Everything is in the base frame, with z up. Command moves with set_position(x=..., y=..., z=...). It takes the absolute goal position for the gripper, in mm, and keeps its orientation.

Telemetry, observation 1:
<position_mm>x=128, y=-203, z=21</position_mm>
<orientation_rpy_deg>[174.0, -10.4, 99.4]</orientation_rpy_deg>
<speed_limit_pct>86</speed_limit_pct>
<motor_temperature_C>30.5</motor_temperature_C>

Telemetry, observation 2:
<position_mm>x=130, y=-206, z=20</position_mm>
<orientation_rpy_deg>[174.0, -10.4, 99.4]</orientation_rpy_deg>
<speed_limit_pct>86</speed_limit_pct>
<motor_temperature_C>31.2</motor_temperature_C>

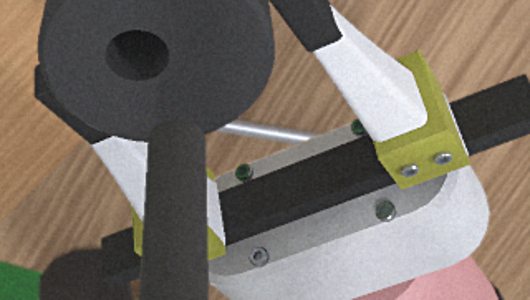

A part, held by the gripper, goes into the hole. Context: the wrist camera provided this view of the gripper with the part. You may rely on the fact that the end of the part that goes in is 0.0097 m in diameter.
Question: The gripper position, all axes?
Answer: x=130, y=-206, z=20
